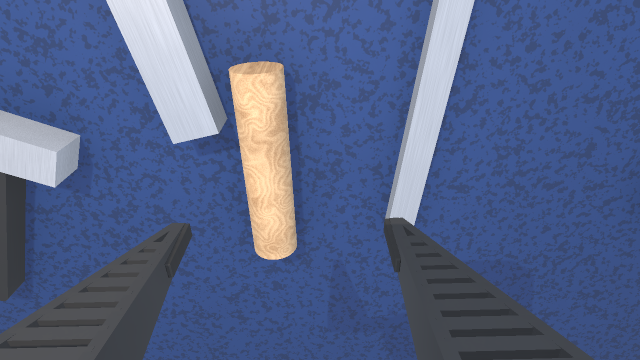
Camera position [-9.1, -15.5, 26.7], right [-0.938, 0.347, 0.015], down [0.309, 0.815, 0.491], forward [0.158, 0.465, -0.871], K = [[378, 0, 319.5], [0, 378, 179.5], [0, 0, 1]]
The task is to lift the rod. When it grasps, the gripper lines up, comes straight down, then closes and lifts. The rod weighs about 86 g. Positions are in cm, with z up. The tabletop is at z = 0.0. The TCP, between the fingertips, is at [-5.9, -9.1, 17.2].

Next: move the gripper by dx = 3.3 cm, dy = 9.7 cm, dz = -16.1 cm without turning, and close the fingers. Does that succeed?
No.
